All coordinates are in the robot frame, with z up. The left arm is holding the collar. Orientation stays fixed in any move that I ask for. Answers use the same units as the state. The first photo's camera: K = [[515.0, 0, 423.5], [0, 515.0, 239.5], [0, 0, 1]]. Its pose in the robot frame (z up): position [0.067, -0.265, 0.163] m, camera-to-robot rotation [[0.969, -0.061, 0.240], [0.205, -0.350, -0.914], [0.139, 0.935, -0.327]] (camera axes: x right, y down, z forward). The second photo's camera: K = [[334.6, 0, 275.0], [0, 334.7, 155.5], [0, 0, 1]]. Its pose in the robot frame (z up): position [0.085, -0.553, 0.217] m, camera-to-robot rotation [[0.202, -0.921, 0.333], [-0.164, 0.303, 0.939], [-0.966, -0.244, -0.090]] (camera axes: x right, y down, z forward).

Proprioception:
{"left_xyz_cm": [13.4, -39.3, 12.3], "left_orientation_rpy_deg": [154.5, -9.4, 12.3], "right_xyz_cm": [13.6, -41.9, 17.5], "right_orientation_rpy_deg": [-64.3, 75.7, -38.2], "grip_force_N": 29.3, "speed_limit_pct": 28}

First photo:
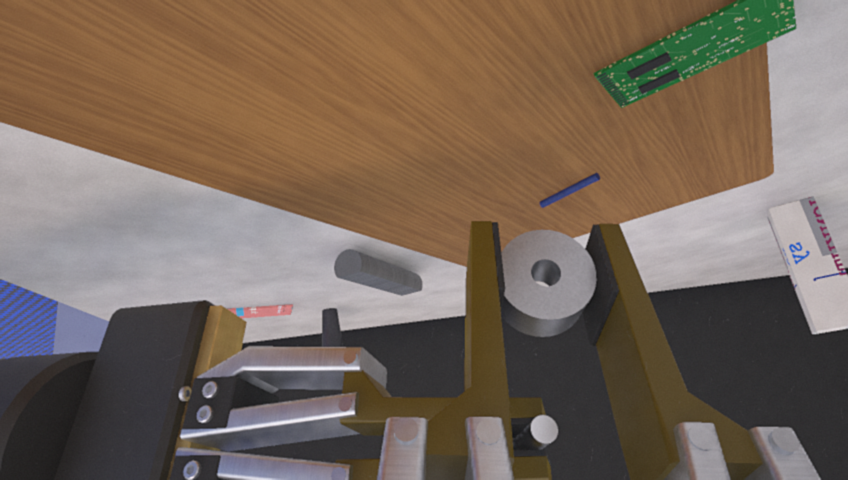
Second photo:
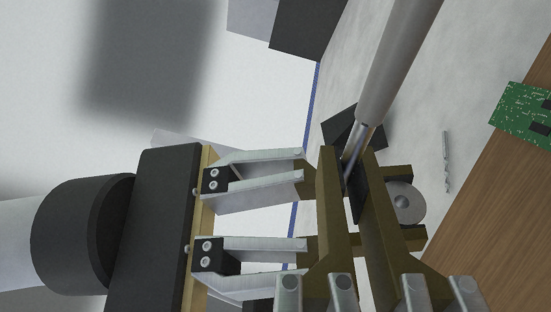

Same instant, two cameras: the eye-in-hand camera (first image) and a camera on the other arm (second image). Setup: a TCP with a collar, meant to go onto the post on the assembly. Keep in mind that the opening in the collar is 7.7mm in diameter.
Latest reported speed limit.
28%
